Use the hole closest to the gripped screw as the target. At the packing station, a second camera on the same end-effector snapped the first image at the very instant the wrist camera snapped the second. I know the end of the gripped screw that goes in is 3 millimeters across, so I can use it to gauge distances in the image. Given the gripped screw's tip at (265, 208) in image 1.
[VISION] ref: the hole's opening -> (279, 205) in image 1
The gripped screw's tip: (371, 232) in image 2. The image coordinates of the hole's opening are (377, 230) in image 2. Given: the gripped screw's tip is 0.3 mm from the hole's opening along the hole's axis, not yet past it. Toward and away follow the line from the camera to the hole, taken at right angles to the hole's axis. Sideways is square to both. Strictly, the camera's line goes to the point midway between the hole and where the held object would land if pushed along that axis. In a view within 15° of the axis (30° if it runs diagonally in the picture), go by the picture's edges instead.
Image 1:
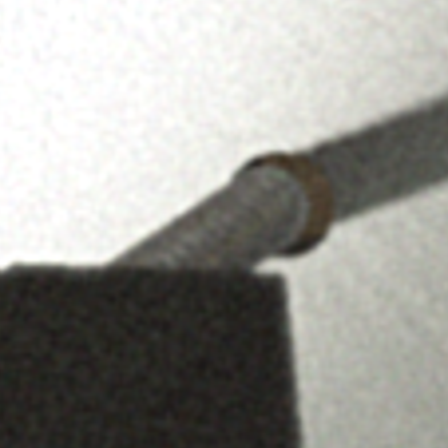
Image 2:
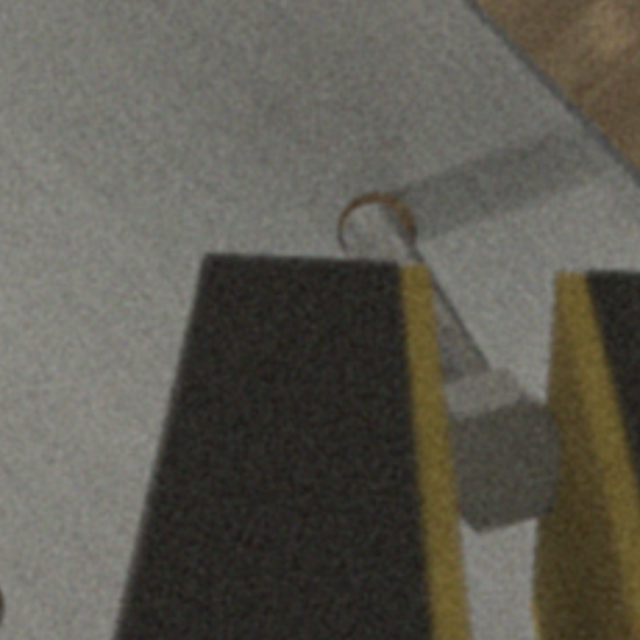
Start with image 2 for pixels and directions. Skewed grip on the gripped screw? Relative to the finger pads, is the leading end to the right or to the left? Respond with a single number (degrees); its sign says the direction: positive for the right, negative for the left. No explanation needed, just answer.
-8

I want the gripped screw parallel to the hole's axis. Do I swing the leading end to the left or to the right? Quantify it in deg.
Right, 8°

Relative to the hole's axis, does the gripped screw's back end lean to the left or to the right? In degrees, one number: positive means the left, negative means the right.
-8

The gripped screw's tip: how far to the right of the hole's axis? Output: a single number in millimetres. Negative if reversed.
-0.3

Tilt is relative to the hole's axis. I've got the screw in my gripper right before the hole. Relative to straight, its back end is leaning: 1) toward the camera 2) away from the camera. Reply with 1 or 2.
1

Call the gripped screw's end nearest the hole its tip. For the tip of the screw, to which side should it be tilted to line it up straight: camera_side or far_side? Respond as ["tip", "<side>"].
["tip", "camera_side"]

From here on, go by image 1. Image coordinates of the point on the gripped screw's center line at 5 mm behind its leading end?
(194, 257)

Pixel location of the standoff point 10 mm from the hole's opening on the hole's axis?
(87, 334)

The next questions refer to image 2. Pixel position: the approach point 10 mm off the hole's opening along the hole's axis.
(388, 320)

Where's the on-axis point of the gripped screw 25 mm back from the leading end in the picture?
(495, 454)

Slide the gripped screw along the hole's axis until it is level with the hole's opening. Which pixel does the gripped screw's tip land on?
(371, 229)

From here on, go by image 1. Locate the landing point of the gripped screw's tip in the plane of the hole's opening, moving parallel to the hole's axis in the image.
(271, 204)
